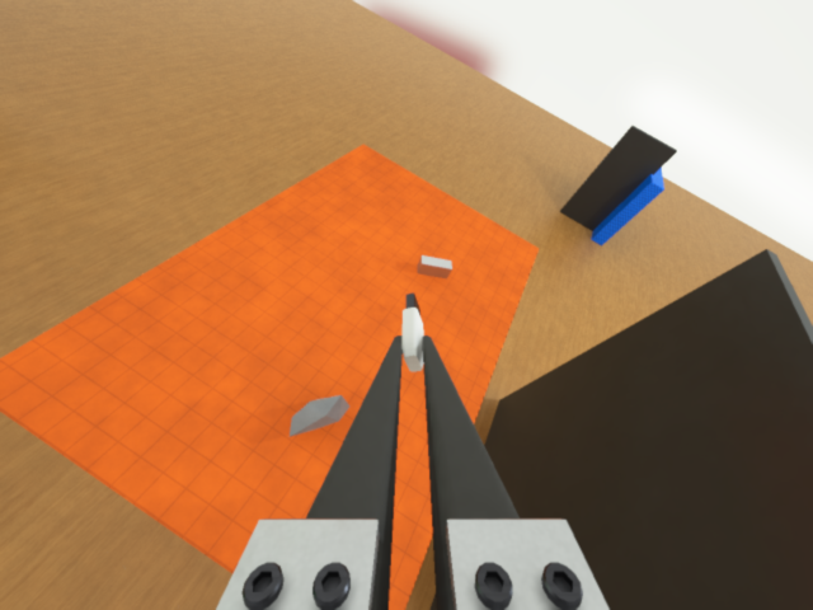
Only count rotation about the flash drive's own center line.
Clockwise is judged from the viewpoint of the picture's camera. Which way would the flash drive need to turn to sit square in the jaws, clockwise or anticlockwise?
clockwise

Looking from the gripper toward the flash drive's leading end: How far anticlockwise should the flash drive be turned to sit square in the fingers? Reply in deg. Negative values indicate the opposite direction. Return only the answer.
-16

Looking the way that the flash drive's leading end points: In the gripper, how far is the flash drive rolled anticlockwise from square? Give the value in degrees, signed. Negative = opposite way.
16
